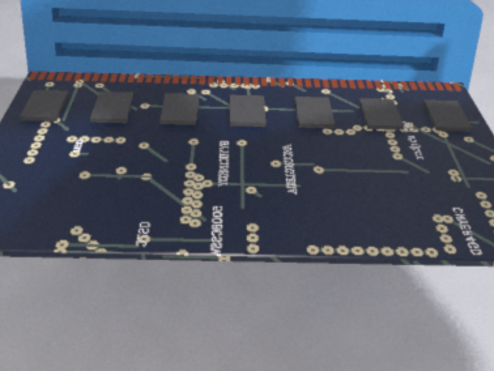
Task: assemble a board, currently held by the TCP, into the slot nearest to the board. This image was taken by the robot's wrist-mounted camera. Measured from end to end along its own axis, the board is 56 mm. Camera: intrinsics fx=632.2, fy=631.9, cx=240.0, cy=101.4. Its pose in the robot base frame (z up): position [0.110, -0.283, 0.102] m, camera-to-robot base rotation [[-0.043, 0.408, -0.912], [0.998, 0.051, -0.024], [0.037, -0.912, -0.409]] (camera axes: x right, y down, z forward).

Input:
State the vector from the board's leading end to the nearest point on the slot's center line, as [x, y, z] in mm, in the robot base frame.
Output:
[0.0, -0.2, -2.9]
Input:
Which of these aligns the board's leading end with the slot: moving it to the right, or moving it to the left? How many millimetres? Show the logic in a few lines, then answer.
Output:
Leading end at (247, 79), slot at (246, 56)
Gap along the axis ≈ 23.2 mm
Pushed straight in, it lands at (247, 46)
Its miss has a component of 1.0 px to the right
Scale that way ≈ 3.78 px/mm
Offset = 1.0 / 3.78 = 0.3 mm
So: Left, 0.3 mm
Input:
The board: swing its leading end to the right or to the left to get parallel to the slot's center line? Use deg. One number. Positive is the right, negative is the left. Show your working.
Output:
Leading end at (247, 79)
50 mm back along its center line: (251, 232)
If it were straight, that would be at (245, 198)
The difference has a component of 6.4 px to the right
At about 6.22 px/mm, that's 6.4 / 6.22 = 1.0 mm
Its back end leans asin(1.0 / 50) = 1° that way, so its leading end points to the left
So: +1
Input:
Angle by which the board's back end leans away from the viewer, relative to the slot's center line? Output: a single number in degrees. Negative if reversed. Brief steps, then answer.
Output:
If it were straight, the board would be seen about 22° from end-on
It's seen about 30° from end-on
Its back end leans 30 - 22 = 8° away from the viewer, so its leading end points toward the viewer
So: +8
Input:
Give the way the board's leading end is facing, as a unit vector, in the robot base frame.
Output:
[-0.99, -0.05, 0.14]
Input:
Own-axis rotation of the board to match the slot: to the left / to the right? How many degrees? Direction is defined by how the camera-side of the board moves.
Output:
0°
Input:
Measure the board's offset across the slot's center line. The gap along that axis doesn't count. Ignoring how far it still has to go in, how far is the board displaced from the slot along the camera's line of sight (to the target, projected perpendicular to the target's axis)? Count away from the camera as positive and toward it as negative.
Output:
-2.9 mm
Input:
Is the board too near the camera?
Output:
Yes
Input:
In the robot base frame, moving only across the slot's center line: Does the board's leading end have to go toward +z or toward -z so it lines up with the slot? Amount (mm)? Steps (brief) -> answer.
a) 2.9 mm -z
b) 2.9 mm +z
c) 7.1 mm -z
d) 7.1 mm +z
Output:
Move to the right ≈ -0.3 mm, along [-0.03, 1.00, 0.03]
Move away from the viewer ≈ 2.9 mm, along [0.00, 0.03, -1.00]
z: -0.3 × 0.03 + 2.9 × -1.0 = -2.9 mm
So: a
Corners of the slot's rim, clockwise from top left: (56, 42), (437, 57), (434, 71), (57, 56)
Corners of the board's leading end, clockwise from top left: (40, 70), (451, 81), (449, 87), (41, 76)
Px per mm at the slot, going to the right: 3.8
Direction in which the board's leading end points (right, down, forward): [0.00, -0.53, 0.85]
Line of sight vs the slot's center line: 20°
